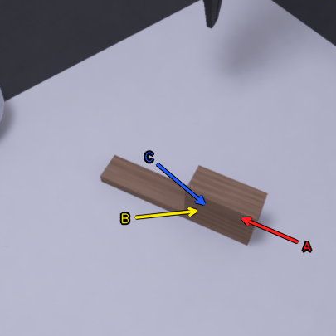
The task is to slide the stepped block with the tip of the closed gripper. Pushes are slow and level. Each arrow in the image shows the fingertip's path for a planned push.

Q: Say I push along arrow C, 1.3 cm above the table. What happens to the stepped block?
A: It slides along with almost no turn.
